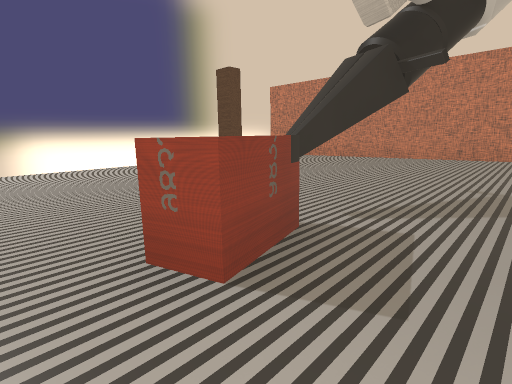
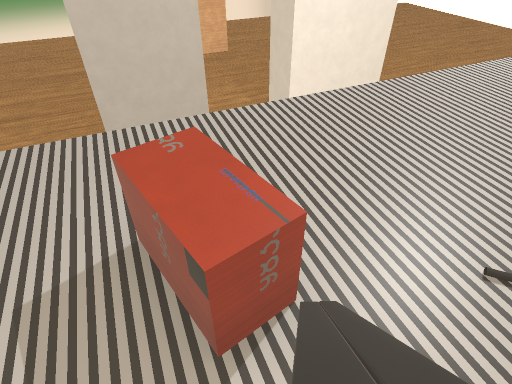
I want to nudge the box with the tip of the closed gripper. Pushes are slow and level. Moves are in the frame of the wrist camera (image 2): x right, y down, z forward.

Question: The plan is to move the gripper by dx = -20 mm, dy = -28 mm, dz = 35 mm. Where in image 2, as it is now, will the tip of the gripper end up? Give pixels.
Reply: (260, 230)

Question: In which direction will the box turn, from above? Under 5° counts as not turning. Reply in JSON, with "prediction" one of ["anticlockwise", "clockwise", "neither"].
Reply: {"prediction": "anticlockwise"}

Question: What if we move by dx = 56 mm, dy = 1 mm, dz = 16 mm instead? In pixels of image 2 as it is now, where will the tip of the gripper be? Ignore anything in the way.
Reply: (446, 307)

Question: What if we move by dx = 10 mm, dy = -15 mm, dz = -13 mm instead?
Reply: (356, 290)

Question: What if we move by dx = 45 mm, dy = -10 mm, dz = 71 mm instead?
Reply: (373, 254)
